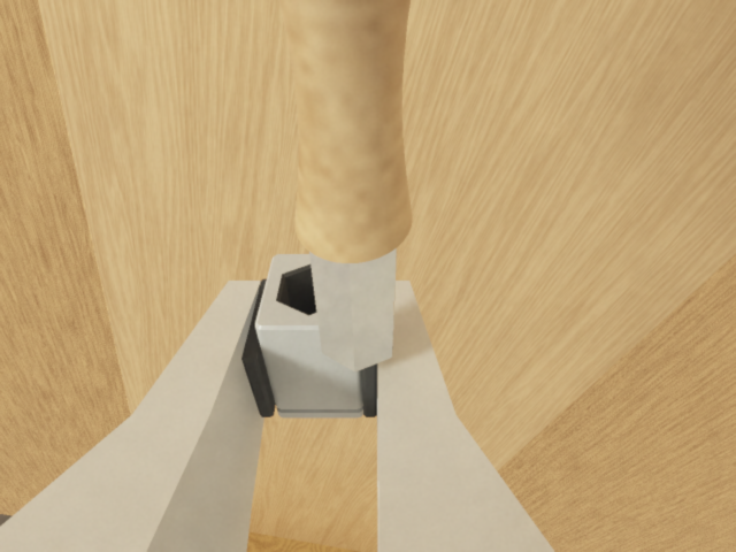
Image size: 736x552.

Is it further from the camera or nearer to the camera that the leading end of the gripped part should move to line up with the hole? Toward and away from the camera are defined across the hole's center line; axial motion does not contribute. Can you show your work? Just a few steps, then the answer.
Tip at (358, 341), hole at (313, 287)
Gap along the axis ≈ 1.8 mm
Pushed straight in, it lands at (359, 350)
Its miss has a component of 67.5 px nearer to the camera
Scale that way ≈ 5.18 px/mm
Offset = 67.5 / 5.18 = 13.0 mm
Final answer: further

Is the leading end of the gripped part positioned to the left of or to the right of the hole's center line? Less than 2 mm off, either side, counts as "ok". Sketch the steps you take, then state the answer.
Tip at (358, 341), hole at (313, 287)
Gap along the axis ≈ 1.8 mm
Pushed straight in, it lands at (359, 350)
Its miss has a component of 40.2 px to the right
Scale that way ≈ 7.15 px/mm
Offset = 40.2 / 7.15 = 5.6 mm
Final answer: right

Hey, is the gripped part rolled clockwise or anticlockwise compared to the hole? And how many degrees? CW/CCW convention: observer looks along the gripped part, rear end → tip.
clockwise, 4 deg

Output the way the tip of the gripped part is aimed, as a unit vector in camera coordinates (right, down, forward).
[0.00, 0.74, 0.67]

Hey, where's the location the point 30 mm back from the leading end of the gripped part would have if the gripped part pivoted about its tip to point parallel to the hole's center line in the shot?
(350, 109)

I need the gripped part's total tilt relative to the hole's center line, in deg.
0 deg
